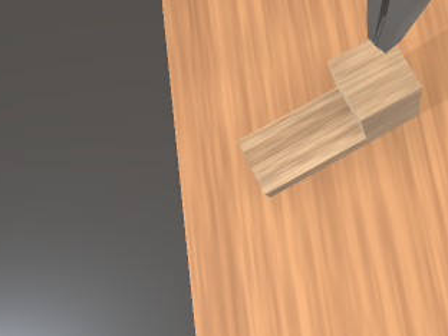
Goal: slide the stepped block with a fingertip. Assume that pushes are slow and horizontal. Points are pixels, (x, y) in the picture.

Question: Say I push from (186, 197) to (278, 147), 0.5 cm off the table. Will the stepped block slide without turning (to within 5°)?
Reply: Yes.
